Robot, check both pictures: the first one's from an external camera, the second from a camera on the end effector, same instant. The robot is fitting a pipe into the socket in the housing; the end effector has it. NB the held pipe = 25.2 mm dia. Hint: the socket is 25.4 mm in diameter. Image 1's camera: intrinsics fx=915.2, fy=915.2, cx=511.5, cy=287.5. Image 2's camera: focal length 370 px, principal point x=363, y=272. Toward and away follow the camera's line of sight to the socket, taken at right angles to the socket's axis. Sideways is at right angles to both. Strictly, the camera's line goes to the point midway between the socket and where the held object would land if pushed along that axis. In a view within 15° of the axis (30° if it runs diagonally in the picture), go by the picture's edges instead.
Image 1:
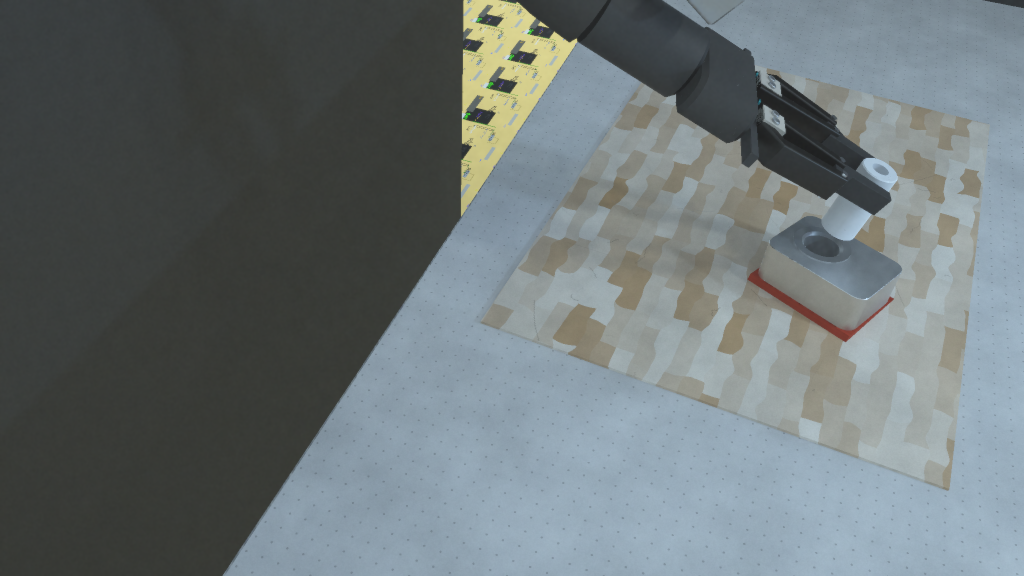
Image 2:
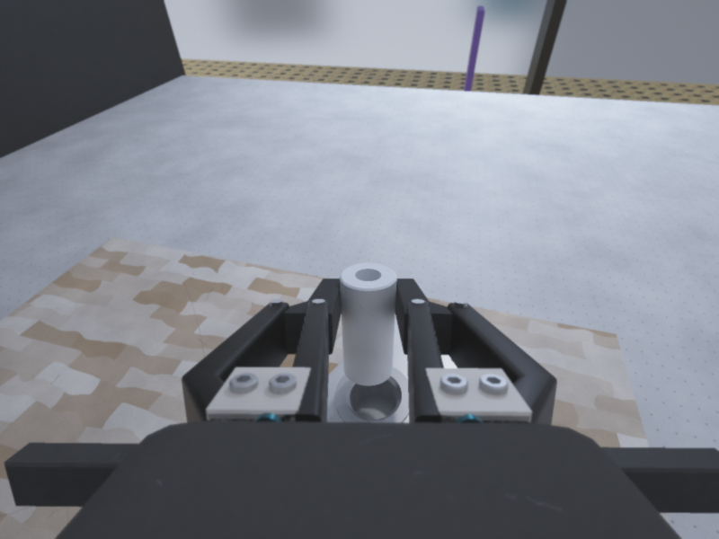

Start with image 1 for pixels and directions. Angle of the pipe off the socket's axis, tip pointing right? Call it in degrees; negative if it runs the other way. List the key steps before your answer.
Tip at x=838, y=228
50 mm back along its center line: x=877, y=173
If it were straight, that would be at x=863, y=168
The difference has a component of 15.5 px right
At about 1.58 px/mm, that's 15.5 / 1.58 = 9.8 mm
Its tail end leans asin(9.8 / 50) = 11° that way, so its tip points left
Answer: -11
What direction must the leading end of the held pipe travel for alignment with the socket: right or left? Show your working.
Tip at x=838, y=228, socket at x=822, y=244
Gap along the axis ≈ 14.1 mm
Pushed straight in, it lands at x=831, y=243
Its miss has a component of 8.2 px right
Scale that way ≈ 1.47 px/mm
Offset = 8.2 / 1.47 = 5.6 mm
Answer: Left
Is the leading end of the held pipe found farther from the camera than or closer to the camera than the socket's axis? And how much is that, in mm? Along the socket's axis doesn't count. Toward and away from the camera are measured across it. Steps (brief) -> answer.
Image 1: tip at x=838, y=228, socket at x=822, y=244
Image 2: tip at x=368, y=367, socket at x=373, y=394
Let g be the gap along the axis, d the offset away from image 1's camera, and s the offset to the right in image 1
s ≈ 5.6 mm
In image 1 it looks 14.0 mm out along the axis: 0.84 g + 0.55 d = 14.0
In image 2 it looks -1.7 mm across the axis (right is positive): -0.93 d + 0.37 s = -1.7
Solving: g = 14.0 mm, d = 4.1 mm
Answer: 4.1 mm farther
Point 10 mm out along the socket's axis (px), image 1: x=827, y=232
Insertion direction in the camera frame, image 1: [-0.10, 0.75, 0.65]
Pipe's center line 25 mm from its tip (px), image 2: x=368, y=327
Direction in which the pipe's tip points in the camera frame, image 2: [0.01, 0.88, 0.47]
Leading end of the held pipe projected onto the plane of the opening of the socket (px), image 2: x=369, y=383
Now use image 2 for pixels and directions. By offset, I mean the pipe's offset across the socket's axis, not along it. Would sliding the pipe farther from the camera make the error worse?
Yes
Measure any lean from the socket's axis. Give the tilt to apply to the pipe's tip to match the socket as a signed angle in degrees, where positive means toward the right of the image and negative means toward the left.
+4°
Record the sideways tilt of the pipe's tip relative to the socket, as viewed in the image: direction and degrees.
Left, 4°
